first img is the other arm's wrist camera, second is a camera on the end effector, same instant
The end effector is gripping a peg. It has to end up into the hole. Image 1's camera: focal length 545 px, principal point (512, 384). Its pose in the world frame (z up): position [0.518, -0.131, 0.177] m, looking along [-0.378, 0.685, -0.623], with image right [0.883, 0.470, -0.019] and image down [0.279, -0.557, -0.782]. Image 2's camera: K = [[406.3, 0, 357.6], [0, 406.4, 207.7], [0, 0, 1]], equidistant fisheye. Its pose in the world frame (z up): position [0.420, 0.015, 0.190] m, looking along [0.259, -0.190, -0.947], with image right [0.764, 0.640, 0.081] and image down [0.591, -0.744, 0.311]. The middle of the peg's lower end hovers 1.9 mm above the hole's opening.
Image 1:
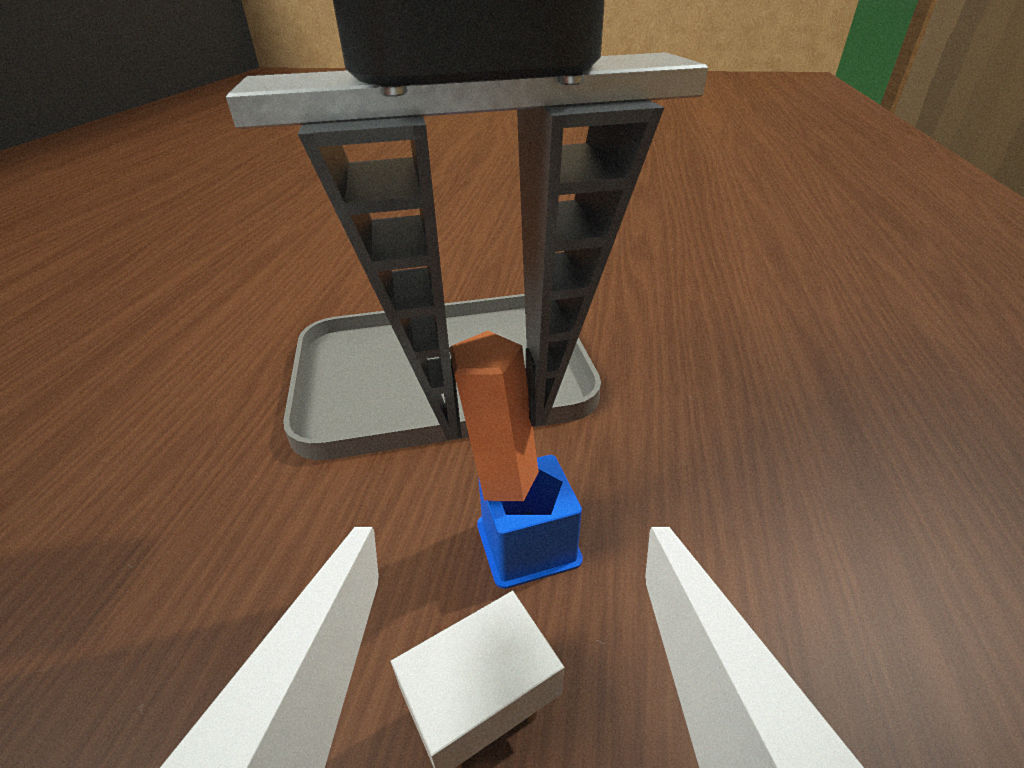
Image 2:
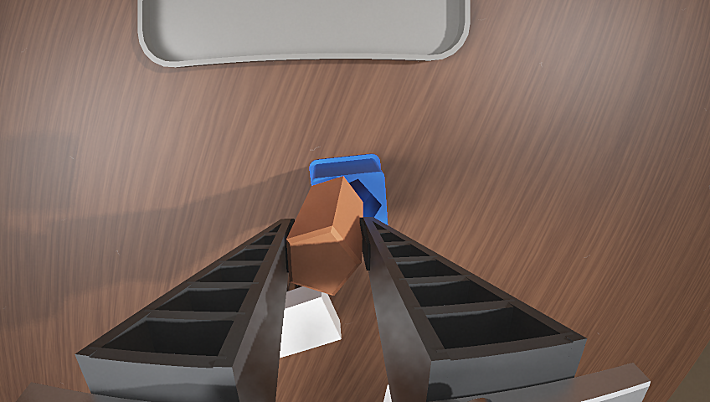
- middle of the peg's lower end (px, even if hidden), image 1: (507, 481)
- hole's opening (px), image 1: (528, 490)
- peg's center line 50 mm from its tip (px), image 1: (486, 370)
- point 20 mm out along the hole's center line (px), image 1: (528, 450)
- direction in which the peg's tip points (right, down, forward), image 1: [0.12, 0.76, 0.64]
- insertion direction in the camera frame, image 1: [0.02, 0.78, 0.62]
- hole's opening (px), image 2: (351, 208)
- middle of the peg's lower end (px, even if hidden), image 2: (335, 201)
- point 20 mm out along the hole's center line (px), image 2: (354, 225)
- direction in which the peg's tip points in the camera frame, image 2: [0.02, -0.32, 0.95]
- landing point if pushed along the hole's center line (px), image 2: (334, 199)
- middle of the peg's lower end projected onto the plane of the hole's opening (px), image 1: (507, 485)
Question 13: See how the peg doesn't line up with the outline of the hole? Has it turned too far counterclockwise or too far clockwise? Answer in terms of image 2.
clockwise
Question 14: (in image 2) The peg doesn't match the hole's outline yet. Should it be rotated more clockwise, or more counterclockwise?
It should be rotated more counterclockwise.
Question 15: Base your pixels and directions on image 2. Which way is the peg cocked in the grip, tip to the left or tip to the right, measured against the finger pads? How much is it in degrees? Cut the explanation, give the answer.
right, 6°
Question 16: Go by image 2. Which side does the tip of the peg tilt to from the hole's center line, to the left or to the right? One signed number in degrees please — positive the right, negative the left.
6
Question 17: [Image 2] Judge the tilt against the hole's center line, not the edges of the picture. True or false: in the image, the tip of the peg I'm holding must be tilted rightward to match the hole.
False
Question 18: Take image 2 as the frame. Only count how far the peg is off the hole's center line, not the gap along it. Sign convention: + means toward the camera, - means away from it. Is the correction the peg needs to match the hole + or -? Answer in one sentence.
The correction is -.
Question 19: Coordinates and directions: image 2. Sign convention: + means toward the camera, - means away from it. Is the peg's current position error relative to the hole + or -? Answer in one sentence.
The error is +.
